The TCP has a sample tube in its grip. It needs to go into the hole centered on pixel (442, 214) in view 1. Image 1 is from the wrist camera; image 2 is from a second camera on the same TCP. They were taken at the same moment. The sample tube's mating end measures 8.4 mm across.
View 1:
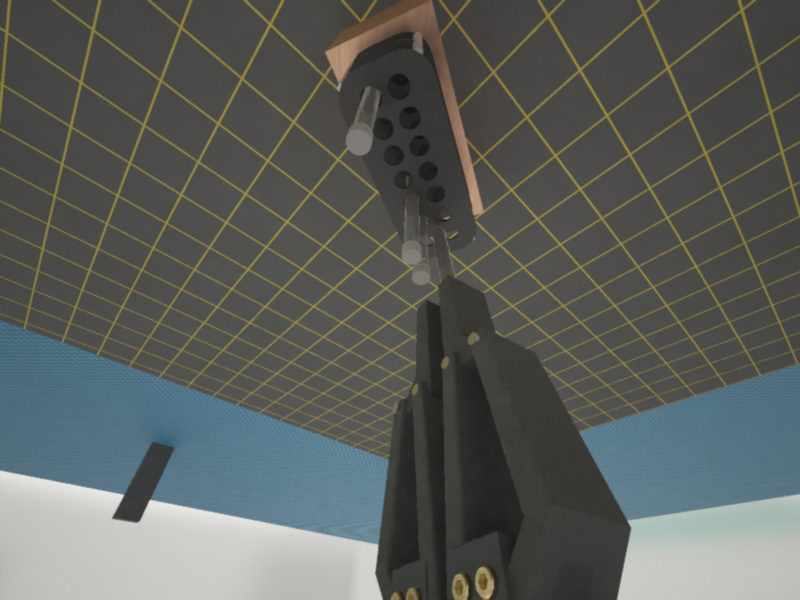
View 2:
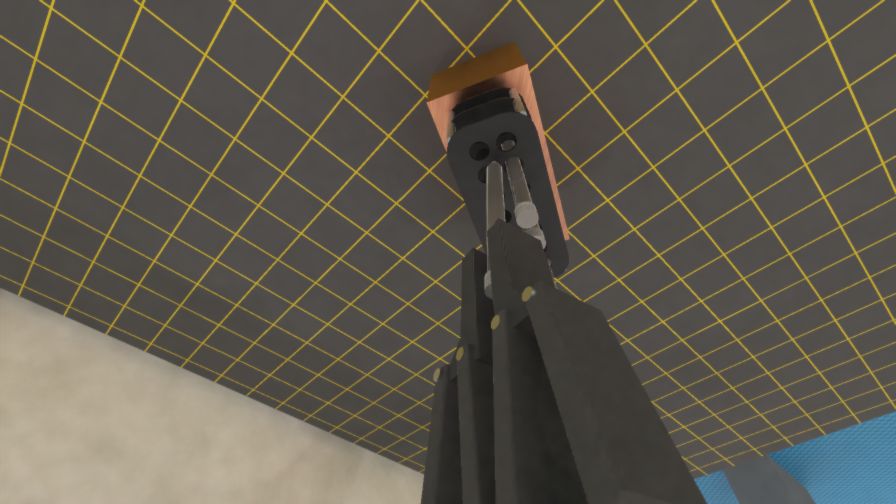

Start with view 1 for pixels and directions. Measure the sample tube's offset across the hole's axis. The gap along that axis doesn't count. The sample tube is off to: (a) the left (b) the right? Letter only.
a
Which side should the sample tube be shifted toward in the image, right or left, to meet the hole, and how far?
Right, 4 mm
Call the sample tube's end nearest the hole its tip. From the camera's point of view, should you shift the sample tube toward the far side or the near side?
The near side
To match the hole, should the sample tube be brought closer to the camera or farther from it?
Closer
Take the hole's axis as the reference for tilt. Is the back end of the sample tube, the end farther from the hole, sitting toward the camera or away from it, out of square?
Toward the camera
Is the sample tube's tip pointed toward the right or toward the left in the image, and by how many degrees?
Toward the left, 3.8°
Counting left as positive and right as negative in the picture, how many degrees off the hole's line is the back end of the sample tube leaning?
-3.8°
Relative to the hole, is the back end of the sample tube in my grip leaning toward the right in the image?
Yes
